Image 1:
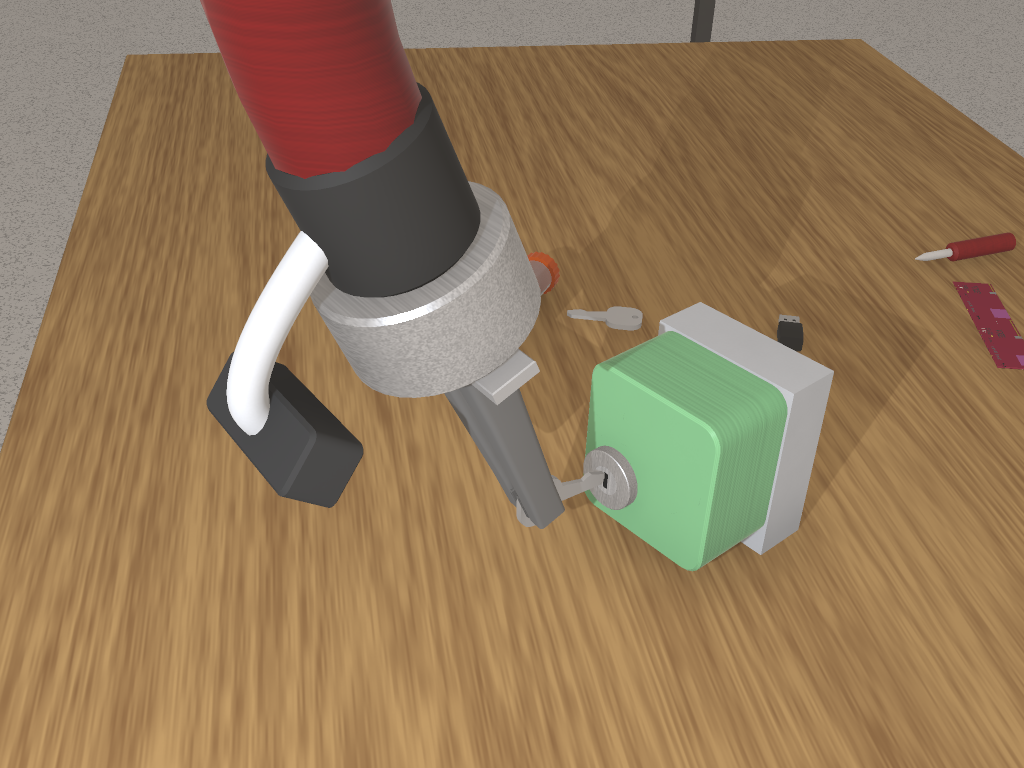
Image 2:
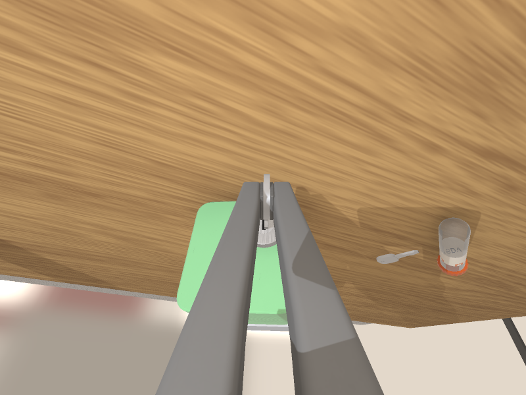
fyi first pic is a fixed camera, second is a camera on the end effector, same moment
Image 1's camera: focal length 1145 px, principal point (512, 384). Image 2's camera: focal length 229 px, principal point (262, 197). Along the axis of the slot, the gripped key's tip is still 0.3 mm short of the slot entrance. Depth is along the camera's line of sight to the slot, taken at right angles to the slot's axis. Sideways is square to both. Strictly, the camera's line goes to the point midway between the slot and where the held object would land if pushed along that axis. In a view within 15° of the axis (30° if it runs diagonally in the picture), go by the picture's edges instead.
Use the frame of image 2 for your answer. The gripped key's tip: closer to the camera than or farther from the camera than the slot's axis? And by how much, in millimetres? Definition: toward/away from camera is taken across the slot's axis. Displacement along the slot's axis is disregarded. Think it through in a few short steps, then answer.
Image 2: tip at (266, 227), slot at (264, 224)
Image 1: tip at (603, 474), slot at (605, 480)
Let g be the gap along the axis, d the offset away from image 2's camera, and s the offset to the right in image 2
s ≈ 0.9 mm
In image 2 it looks -2.4 mm out along the axis: 0.5 g + 0.86 d = -2.4
In image 1 it looks -0.4 mm out along the axis: 0.81 g + 0.35 d + 0.48 s = -0.4
Solving: g = 0.2 mm, d = -2.9 mm
So: 2.9 mm closer

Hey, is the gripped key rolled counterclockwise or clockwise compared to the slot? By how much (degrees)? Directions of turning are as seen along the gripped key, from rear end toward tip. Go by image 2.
2° counterclockwise

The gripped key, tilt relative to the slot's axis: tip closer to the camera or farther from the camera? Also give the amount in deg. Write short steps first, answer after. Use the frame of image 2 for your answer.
If it were straight, the gripped key would be seen about 29° from end-on
It's seen about 28° from end-on
Its rear end leans 29 - 28 = 1° closer to the camera, so its tip points farther from the camera
So: 1° farther

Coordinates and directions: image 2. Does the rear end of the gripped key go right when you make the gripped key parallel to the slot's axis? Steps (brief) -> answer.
Tip at (266, 227)
30 mm back along its center line: (266, 202)
If it were straight, that would be at (260, 202)
The difference has a component of 6.0 px right
At about 1.74 px/mm, that's 6.0 / 1.74 = 3.4 mm
Its rear end leans asin(3.4 / 30) = 7° that way, so its tip points left
So: No
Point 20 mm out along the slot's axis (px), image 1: (573, 498)
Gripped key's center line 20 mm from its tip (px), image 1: (567, 489)
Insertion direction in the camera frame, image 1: [0.75, -0.35, 0.56]
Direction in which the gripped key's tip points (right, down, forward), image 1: [0.83, -0.29, 0.48]
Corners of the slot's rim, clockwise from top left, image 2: (262, 219), (266, 218), (265, 229), (261, 229)
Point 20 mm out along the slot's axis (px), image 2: (260, 208)
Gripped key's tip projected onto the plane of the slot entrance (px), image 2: (266, 227)
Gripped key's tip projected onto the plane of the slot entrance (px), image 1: (603, 474)
